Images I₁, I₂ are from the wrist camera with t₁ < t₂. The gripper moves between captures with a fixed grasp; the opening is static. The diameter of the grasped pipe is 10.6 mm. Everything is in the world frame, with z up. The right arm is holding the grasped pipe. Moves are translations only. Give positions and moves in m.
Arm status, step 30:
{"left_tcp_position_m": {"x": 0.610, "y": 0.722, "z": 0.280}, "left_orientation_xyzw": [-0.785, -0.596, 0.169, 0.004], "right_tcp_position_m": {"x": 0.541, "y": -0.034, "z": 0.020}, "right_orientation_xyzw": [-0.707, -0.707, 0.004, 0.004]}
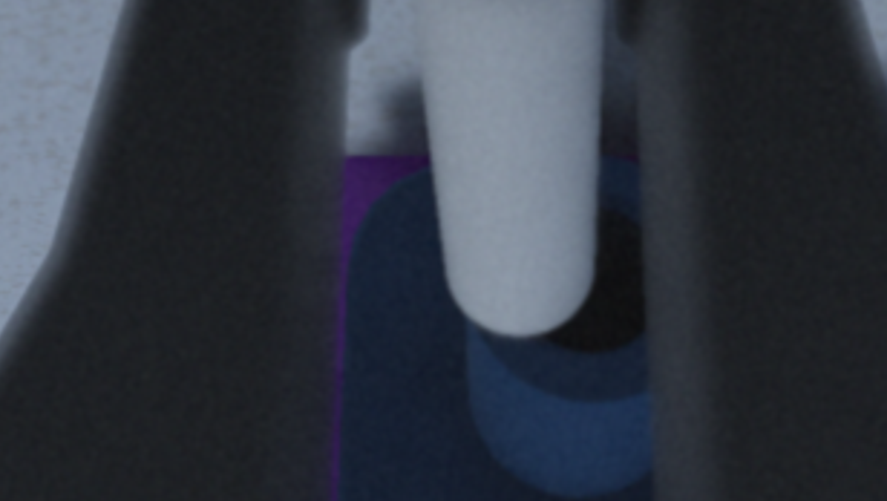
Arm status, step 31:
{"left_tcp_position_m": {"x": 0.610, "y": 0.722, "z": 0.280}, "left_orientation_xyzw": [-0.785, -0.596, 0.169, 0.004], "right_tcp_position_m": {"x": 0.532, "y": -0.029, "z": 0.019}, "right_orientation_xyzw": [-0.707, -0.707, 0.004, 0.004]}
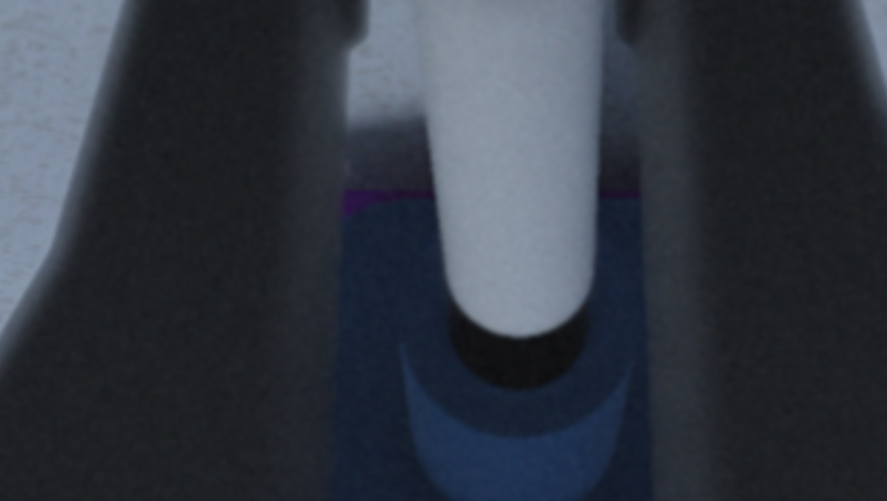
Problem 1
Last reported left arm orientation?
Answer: [-0.785, -0.596, 0.169, 0.004]

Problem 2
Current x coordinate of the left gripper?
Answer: 0.610
